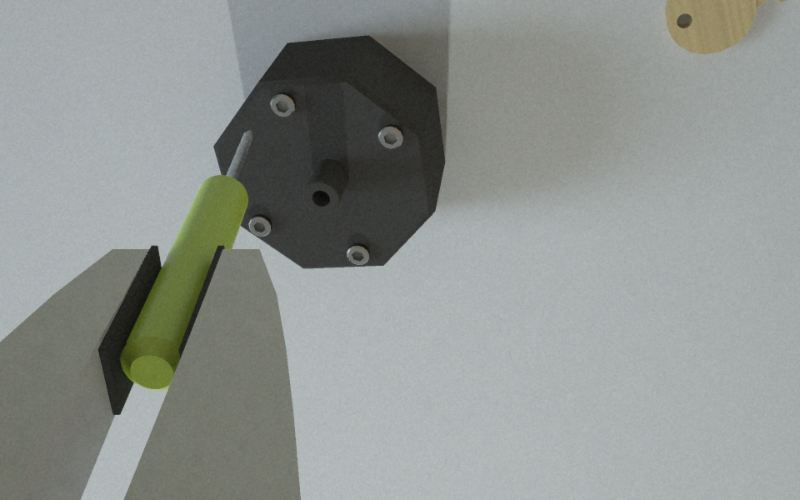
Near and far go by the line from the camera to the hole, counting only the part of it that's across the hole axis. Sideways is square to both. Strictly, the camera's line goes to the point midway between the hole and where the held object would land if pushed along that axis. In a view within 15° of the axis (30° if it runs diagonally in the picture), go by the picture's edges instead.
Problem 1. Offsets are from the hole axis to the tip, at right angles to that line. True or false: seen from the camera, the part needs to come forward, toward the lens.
False
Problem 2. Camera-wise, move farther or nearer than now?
Farther
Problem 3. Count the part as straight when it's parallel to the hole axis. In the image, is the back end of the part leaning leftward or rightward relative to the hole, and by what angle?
Rightward, 5°
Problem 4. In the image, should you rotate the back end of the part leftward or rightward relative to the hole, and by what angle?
Leftward, 5°
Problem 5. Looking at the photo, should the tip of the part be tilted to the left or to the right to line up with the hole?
To the right.
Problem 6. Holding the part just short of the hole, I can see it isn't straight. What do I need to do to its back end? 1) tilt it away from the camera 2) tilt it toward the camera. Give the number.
1
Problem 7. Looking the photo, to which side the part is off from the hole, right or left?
Left
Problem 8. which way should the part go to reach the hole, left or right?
right
